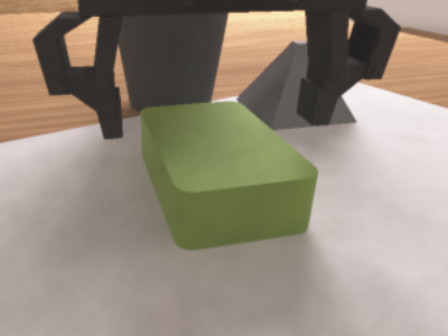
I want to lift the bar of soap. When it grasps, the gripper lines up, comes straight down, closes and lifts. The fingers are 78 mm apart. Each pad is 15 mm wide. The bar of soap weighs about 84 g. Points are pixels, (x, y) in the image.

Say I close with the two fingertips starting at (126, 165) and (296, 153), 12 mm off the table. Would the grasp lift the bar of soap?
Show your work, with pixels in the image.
Way in: clear.
The fingers overlap it by 12 mm from their tips.
Width at the pads: 53 mm
Once gripped, the pads press on it head-on.
Weight: about 84 g
Center of mass: (213, 160), 2 mm horizontally from the middle of where it's gripped
The pads can hold that.
Answer: Yes
